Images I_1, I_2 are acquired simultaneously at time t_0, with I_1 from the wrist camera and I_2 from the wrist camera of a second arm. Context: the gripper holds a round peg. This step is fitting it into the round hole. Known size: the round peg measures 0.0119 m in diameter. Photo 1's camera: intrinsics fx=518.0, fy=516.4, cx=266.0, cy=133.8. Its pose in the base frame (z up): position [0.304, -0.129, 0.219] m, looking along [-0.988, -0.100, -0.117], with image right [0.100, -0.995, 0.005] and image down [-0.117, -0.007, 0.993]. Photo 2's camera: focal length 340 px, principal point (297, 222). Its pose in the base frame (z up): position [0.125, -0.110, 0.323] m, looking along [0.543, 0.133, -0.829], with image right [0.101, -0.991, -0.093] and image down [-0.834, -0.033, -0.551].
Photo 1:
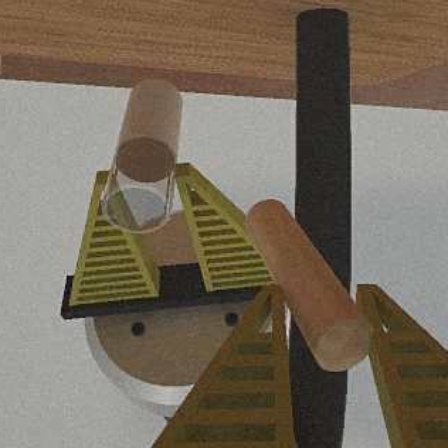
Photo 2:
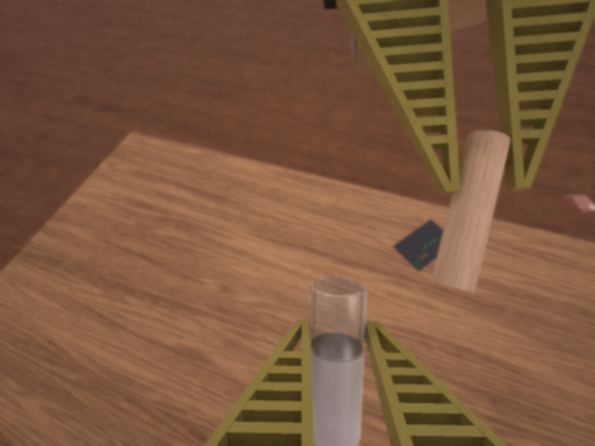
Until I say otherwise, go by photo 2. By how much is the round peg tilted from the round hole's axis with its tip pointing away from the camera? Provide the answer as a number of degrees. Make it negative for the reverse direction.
-17

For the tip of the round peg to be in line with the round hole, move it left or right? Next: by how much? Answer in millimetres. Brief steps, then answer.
Tip at (452, 287), round hole at (338, 285)
Gap along the axis ≈ 2.2 mm
Pushed straight in, it lands at (451, 294)
Its miss has a component of 113.5 px right
Scale that way ≈ 3.42 px/mm
Offset = 113.5 / 3.42 = 33.2 mm
Final answer: 33.2 mm left

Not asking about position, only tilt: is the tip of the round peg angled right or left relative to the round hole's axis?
Left
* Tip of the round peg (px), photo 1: (266, 219)
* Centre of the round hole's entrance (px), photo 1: (136, 210)
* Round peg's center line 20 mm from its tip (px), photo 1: (294, 263)
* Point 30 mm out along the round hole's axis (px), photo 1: (118, 311)
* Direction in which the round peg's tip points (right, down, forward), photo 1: [-0.31, -0.35, 0.89]
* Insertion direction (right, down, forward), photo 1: [-0.08, -0.59, 0.81]
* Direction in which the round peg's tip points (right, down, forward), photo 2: [-0.26, 0.96, -0.07]
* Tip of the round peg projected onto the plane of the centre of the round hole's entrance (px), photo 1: (266, 213)

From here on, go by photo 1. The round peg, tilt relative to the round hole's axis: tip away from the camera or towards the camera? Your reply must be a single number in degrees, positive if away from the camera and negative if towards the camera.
+15

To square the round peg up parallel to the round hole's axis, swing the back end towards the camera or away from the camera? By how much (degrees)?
15 degrees away
